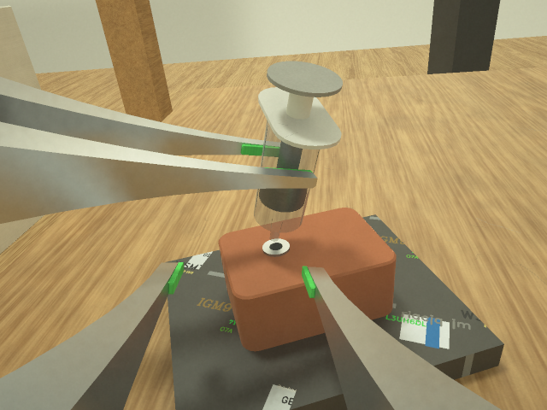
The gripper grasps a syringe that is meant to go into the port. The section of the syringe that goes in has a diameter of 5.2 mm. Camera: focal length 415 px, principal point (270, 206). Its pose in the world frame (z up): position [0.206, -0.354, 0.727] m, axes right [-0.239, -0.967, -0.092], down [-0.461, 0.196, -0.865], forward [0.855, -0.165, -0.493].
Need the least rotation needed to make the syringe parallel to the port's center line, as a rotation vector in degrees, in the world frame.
[-10, 13, 0]

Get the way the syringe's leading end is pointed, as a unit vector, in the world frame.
[0.22, 0.17, -0.96]

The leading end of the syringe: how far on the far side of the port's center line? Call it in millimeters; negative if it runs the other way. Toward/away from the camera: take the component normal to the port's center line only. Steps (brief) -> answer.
Leading end at (273, 238), port at (276, 246)
Gap along the axis ≈ 3.1 mm
Pushed straight in, it lands at (274, 243)
Its miss has a component of 2.8 px away from the camera
Scale that way ≈ 1.17 px/mm
Offset = 2.8 / 1.17 = 2.4 mm
=> 2.4

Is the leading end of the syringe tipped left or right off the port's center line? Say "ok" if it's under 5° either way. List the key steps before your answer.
Leading end at (273, 238)
50 mm back along its center line: (290, 152)
If it were straight, that would be at (263, 142)
The difference has a component of 25.1 px right
At about 2.38 px/mm, that's 25.1 / 2.38 = 10.5 mm
Its top leans asin(10.5 / 50) = 12° that way, so its leading end points left
=> Left

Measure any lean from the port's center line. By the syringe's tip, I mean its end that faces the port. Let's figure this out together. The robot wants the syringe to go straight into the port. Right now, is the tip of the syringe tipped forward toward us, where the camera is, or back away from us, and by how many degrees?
Back away from us, 11 degrees.

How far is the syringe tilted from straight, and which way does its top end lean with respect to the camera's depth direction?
11 degrees, top end toward the camera

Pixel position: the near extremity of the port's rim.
(276, 250)

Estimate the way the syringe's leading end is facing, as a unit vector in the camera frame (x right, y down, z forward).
[-0.13, 0.76, 0.63]

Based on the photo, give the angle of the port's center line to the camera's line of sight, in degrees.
55

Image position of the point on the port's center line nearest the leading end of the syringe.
(275, 241)

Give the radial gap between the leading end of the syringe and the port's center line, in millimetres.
2.5

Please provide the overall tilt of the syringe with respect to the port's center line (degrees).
16
